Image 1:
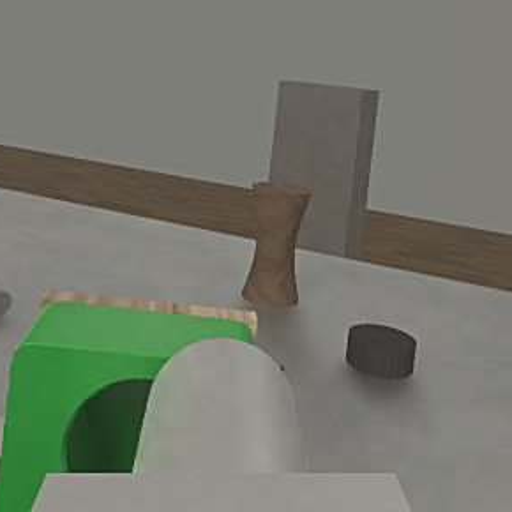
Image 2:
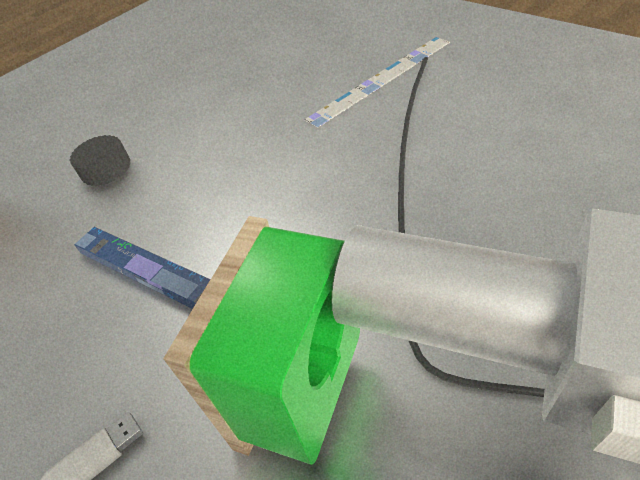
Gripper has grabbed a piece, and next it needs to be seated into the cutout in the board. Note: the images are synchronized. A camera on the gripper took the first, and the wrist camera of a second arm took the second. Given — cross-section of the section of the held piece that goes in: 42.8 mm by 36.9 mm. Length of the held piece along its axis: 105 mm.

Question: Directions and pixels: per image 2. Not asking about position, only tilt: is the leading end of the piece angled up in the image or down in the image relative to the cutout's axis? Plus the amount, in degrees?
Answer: 0°
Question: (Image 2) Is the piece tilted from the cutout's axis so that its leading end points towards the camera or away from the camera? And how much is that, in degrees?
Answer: 0°
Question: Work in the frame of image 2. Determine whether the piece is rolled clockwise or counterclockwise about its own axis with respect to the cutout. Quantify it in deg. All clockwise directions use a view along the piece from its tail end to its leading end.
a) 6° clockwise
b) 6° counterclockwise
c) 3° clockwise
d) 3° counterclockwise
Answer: b
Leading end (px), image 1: (221, 411)
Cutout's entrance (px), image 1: (138, 455)
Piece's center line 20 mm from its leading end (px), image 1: (221, 454)
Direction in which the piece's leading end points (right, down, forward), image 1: [0.00, 0.00, 1.00]
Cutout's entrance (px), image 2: (328, 337)
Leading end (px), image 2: (349, 274)
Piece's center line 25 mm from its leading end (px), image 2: (416, 288)
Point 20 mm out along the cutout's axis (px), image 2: (380, 350)
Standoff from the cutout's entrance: 3.6 mm
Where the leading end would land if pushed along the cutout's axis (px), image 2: (340, 272)
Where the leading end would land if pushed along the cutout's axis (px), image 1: (220, 405)
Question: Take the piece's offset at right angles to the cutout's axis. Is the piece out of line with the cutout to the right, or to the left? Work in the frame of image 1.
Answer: right
